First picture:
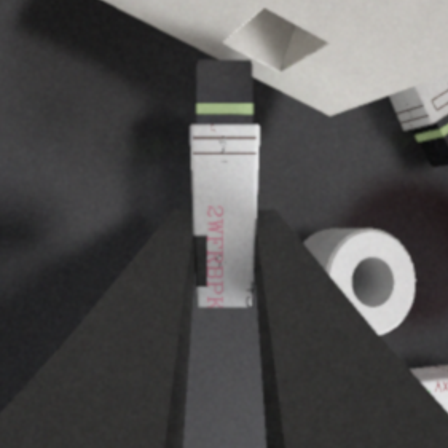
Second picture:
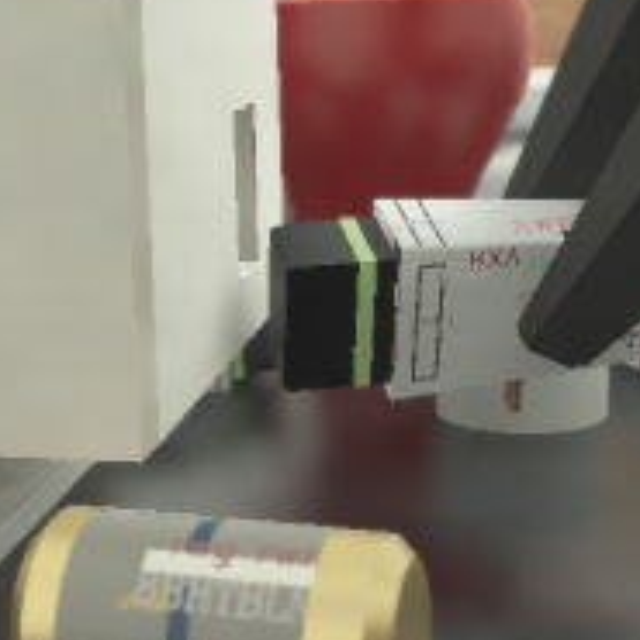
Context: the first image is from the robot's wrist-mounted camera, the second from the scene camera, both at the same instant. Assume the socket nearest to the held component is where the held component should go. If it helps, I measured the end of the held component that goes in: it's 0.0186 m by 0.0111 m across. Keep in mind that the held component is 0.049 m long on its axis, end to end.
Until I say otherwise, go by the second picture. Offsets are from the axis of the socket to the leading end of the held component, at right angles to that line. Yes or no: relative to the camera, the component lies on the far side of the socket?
No
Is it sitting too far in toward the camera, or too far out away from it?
Too far in toward the camera
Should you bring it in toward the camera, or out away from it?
Out away from it
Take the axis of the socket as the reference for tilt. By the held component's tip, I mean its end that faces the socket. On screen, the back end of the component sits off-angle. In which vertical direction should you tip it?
Down
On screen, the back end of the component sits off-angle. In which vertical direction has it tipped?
Up
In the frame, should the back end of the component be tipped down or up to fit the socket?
down
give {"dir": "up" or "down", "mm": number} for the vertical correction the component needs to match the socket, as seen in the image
{"dir": "up", "mm": 15}
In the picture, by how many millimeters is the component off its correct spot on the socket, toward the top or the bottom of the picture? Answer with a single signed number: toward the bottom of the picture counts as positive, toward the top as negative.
+15 mm
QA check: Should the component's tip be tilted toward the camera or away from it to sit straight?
The tip should be tilted 21° away from the camera.
